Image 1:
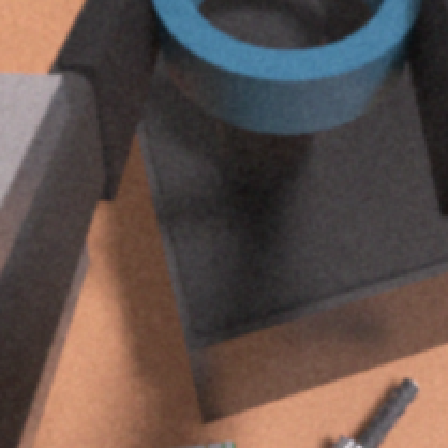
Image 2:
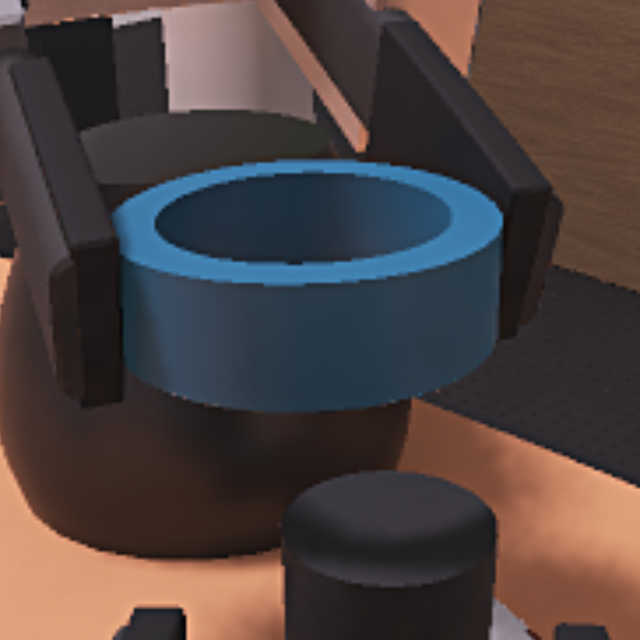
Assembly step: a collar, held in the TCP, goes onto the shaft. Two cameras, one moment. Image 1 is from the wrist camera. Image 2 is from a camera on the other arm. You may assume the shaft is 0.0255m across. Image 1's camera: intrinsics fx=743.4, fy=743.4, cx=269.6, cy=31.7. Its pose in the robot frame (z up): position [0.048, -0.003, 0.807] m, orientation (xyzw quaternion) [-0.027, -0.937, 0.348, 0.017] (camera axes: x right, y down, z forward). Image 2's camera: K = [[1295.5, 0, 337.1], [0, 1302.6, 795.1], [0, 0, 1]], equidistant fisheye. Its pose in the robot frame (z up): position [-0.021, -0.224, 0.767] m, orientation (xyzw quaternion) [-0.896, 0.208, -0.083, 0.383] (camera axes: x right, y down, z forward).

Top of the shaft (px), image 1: (267, 21)
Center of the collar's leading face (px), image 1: (284, 30)
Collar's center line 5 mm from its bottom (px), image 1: (285, 11)
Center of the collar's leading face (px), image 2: (306, 329)
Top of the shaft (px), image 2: (389, 524)
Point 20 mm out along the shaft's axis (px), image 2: (391, 369)
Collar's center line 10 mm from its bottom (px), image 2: (304, 251)
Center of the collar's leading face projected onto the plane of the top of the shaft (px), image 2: (309, 459)
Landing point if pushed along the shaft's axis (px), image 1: (282, 89)

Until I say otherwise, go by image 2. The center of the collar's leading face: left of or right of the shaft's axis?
Left

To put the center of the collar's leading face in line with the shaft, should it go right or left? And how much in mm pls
9.6 mm right

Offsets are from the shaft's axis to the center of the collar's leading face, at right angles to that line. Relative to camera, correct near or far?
Near

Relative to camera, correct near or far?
Near

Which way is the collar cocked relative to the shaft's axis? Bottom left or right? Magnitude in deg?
0 degrees
